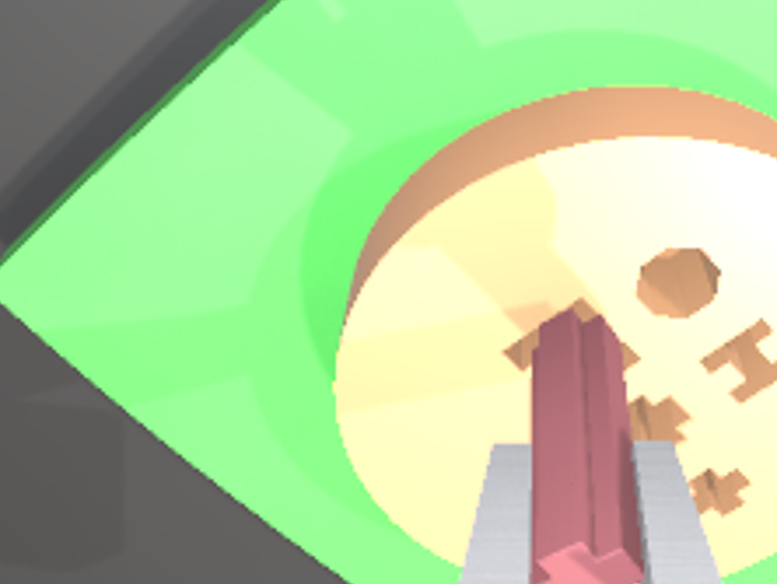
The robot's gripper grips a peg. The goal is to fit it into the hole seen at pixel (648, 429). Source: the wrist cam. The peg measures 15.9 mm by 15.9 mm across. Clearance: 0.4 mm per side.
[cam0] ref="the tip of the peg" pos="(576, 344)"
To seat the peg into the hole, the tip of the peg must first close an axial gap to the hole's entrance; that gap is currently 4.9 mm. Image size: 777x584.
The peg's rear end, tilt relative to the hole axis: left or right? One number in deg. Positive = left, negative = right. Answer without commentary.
+2
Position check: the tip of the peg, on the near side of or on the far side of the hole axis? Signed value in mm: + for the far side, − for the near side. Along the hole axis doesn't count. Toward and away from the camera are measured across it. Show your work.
Tip at (576, 344), hole at (648, 429)
Gap along the axis ≈ 4.9 mm
Pushed straight in, it lands at (574, 330)
Its miss has a component of 110.1 px to the near side
Scale that way ≈ 3.73 px/mm
Offset = 110.1 / 3.73 = 29.5 mm
=> -29.5
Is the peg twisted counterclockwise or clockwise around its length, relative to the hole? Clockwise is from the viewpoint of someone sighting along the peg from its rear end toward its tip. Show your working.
Across its tip, its midline runs from (541, 362) to (611, 326)
Matched to the hole, that would run from (544, 366) to (608, 322)
So it's rolled about 8° clockwise
=> clockwise
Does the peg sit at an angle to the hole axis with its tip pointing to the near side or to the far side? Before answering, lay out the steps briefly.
Tip at (576, 344)
50 mm back along its center line: (583, 509)
If it were straight, that would be at (599, 525)
The difference has a component of 17.9 px to the near side
At about 4.33 px/mm, that's 17.9 / 4.33 = 4.1 mm
Its rear end leans asin(4.1 / 50) = 5° that way, so its tip points to the far side
=> far side
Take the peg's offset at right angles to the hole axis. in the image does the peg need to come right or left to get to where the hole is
right
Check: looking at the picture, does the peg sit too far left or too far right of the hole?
Too far left
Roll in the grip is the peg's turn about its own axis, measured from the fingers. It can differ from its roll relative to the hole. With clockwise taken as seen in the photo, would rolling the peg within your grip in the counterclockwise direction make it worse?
Yes
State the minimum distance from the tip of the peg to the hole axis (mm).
31.8
